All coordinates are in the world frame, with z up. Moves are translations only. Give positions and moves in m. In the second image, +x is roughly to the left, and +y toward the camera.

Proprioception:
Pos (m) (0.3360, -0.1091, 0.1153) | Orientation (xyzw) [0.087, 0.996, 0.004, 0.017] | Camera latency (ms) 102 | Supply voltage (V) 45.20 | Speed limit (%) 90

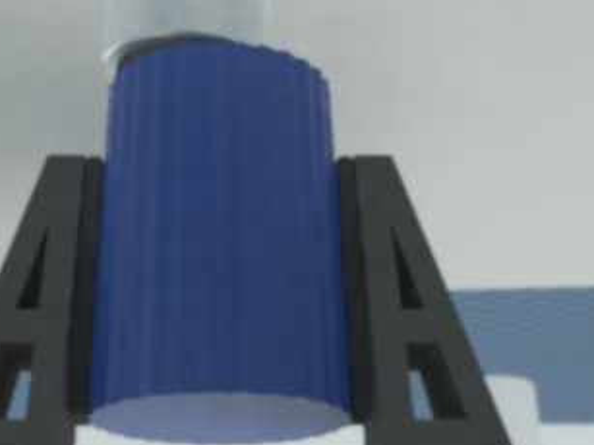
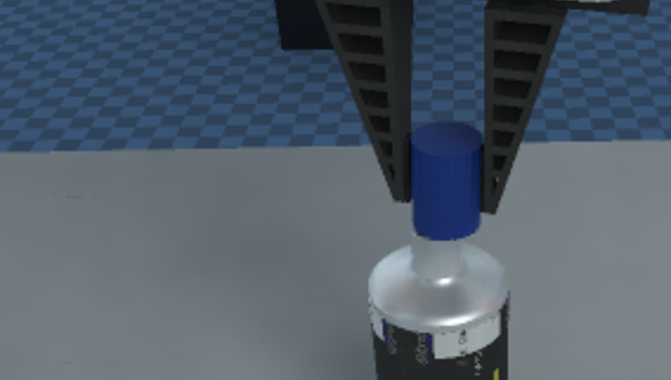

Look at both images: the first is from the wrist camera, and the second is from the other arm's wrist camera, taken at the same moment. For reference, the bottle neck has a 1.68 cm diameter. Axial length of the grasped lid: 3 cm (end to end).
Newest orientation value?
[0.087, 0.996, 0.004, 0.017]
